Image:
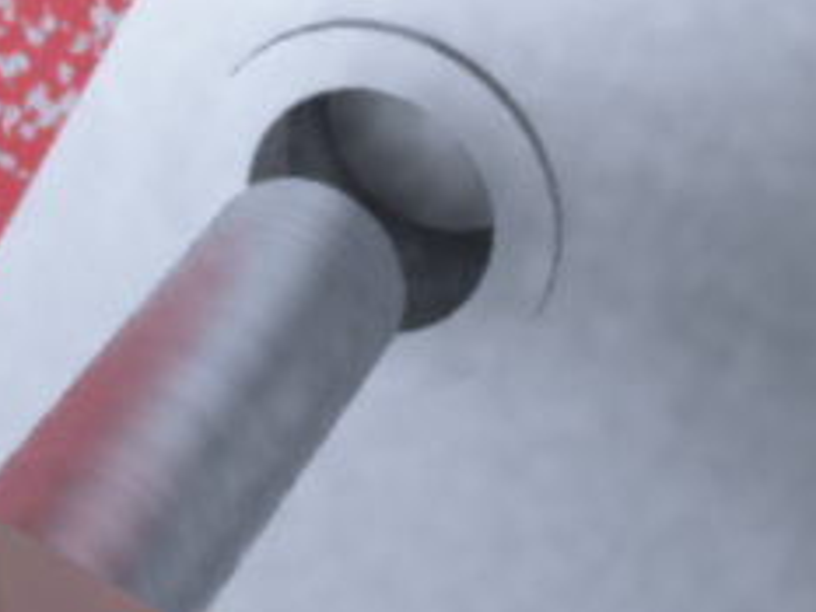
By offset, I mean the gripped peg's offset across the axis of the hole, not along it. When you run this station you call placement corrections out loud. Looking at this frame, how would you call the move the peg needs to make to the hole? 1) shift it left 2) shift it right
2
